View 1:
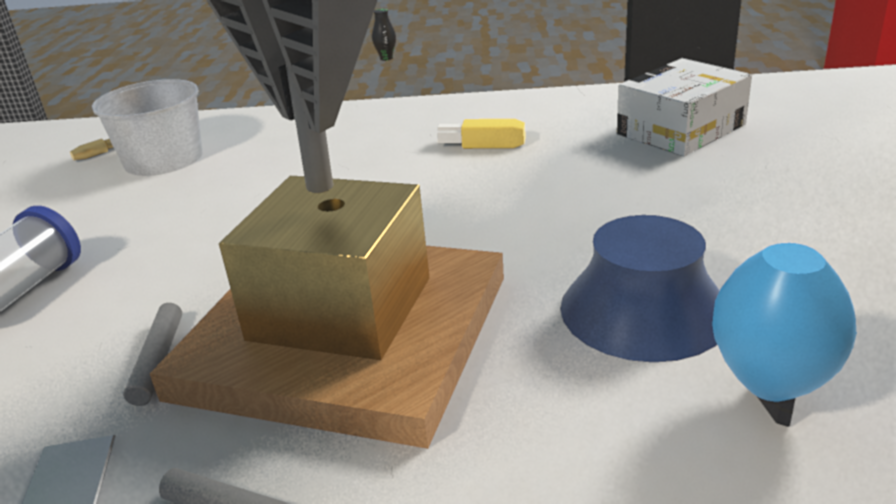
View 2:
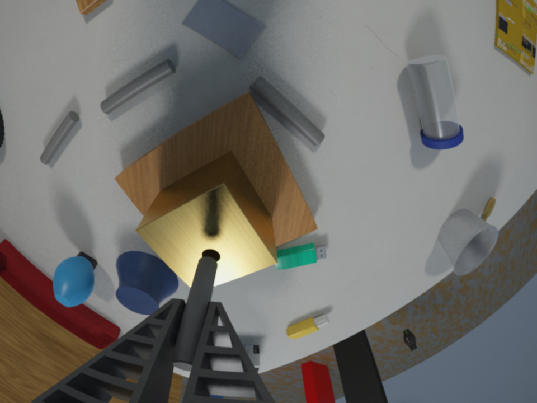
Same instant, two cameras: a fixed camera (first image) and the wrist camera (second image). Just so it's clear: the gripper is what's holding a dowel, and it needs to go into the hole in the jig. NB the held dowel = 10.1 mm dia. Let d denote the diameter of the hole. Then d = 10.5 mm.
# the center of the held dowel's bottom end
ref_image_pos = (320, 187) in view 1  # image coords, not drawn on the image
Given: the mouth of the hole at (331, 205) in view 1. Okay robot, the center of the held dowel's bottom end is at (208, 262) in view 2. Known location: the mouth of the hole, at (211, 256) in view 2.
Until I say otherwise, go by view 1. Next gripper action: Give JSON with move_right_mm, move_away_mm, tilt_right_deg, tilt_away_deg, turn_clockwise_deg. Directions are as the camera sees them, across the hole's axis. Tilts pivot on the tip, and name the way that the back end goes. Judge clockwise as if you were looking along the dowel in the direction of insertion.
{"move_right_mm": 3.0, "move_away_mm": 1.8, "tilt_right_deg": -1, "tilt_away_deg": 2, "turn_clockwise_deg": 0}
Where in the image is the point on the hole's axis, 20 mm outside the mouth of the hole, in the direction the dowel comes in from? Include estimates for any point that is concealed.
(322, 156)
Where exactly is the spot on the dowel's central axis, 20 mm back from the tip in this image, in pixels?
(312, 138)
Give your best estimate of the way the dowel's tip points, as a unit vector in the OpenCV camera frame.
[0.04, 0.83, 0.55]
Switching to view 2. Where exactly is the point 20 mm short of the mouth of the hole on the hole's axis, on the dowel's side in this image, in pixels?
(206, 284)
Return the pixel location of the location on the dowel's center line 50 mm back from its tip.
(187, 355)
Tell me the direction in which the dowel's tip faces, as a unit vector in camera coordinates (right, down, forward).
[-0.01, -0.51, 0.86]
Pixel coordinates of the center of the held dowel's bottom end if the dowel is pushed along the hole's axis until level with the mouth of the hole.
(210, 251)
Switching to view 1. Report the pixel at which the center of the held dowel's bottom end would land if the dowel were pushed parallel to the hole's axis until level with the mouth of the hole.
(323, 208)
